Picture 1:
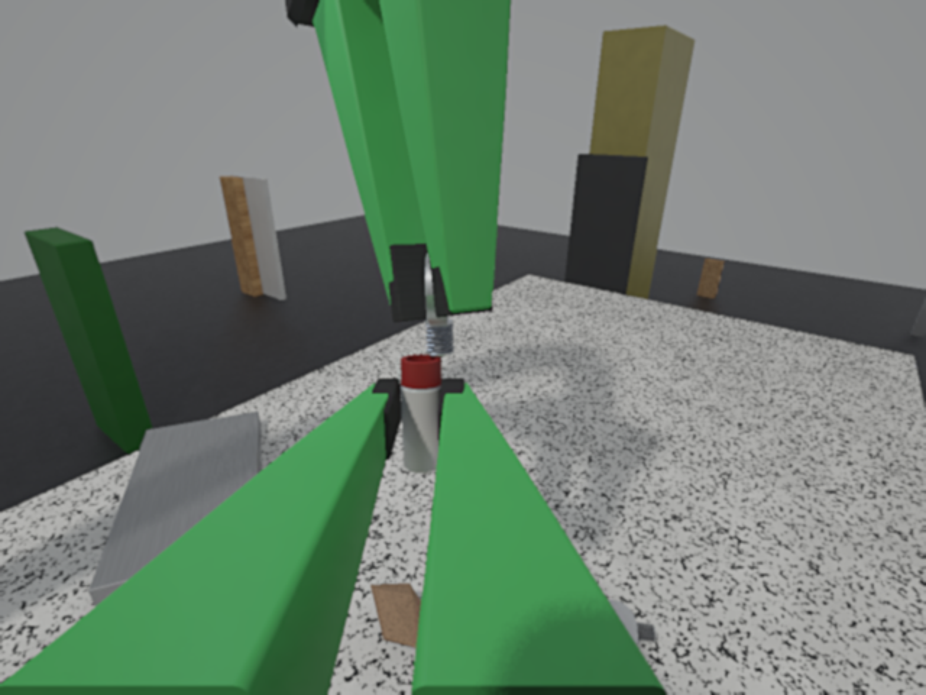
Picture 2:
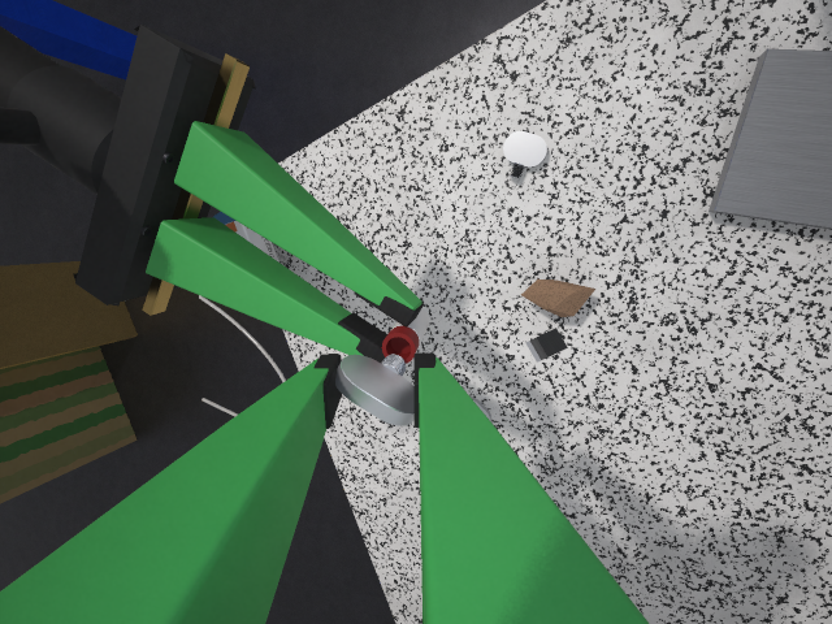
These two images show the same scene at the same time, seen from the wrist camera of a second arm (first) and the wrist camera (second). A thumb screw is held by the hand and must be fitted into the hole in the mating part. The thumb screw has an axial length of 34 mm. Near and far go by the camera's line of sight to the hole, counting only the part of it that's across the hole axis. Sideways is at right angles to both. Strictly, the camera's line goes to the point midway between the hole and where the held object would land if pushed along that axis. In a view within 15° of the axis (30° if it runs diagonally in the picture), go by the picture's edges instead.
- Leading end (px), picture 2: [394, 365]
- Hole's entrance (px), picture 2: [398, 349]
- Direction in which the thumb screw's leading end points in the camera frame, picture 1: [0.01, 0.97, 0.25]
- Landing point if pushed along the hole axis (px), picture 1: [440, 357]
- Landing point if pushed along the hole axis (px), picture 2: [395, 363]
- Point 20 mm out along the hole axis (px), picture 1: [419, 298]
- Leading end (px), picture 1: [440, 352]
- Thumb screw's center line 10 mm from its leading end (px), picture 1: [439, 323]
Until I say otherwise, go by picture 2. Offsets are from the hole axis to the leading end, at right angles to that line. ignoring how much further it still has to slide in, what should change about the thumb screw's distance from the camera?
make it closer
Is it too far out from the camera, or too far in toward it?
Too far out from the camera, 6.4 mm.
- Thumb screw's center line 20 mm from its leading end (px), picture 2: [380, 386]
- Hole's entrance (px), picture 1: [420, 358]
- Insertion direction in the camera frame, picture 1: [0.00, 0.98, 0.21]
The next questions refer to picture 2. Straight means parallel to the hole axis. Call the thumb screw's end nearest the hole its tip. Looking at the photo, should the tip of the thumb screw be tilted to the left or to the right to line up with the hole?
To the left.
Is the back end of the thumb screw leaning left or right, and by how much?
Left, 2°
